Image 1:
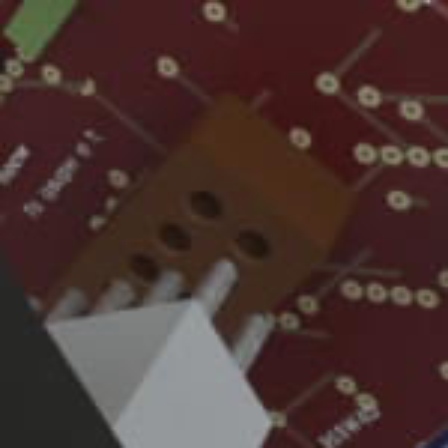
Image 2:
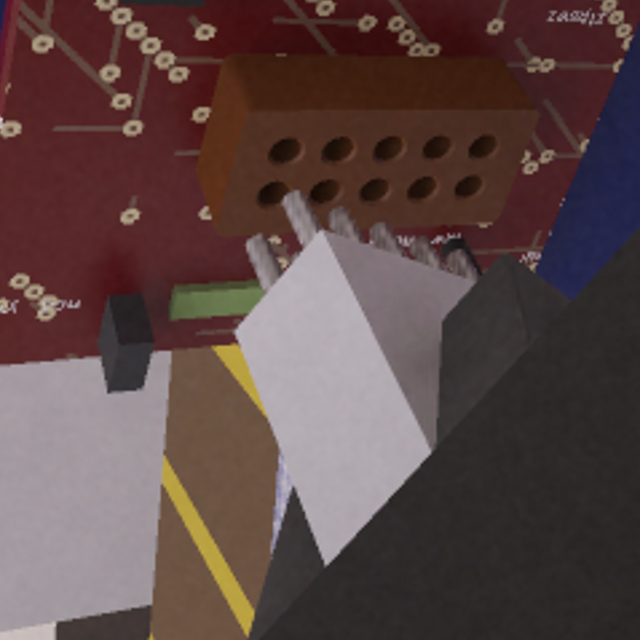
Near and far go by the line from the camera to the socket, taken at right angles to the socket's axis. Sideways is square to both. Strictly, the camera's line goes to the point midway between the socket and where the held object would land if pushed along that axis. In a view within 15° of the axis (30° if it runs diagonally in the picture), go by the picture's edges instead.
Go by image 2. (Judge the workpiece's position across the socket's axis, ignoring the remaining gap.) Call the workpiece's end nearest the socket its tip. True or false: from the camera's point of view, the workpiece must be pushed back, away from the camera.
True
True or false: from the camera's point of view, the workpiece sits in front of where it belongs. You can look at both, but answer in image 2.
True
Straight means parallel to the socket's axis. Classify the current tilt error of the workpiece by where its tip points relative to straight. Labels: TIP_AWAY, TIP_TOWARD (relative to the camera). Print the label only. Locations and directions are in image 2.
TIP_TOWARD
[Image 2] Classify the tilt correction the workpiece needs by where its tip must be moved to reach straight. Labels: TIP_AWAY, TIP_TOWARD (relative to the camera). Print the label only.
TIP_AWAY
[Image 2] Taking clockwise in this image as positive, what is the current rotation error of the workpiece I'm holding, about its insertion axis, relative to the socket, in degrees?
+25.5°
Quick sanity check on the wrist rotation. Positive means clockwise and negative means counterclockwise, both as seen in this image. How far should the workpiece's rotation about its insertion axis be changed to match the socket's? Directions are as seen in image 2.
-25.5°
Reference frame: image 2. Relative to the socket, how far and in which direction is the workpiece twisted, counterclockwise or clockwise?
It's twisted 25.5° clockwise.
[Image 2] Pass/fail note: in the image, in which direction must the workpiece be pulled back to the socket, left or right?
Right
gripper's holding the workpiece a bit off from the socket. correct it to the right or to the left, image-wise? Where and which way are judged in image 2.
to the right
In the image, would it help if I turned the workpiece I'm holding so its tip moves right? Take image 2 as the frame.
Yes
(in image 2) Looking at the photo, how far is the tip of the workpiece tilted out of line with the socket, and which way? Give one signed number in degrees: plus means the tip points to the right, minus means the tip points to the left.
-2.5°
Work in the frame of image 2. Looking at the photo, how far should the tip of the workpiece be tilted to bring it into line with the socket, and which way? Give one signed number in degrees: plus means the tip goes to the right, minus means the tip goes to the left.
2.5°
